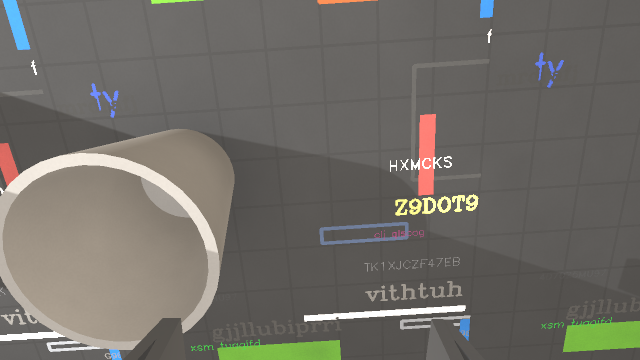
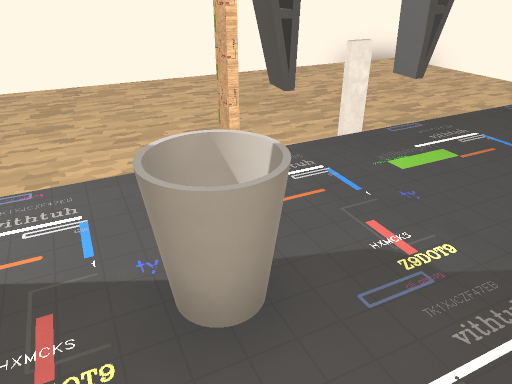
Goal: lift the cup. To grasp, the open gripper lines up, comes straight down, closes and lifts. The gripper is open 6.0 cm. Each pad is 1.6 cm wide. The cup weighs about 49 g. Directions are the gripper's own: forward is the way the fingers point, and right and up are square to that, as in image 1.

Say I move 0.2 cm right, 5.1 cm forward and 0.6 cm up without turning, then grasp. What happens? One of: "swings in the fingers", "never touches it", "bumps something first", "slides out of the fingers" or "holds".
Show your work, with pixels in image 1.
Open fingertips: [231, 228] and [397, 230]
Their height above the table: 5.7 cm
Way in: a finger hits the cup at [213, 237].
Answer: bumps something first

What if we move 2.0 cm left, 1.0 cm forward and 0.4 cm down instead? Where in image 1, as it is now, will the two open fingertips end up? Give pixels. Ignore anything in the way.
[124, 329] and [345, 330]

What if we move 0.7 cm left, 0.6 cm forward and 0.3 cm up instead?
[160, 317] and [394, 319]

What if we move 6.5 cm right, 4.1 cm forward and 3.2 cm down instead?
[401, 334] and [560, 334]
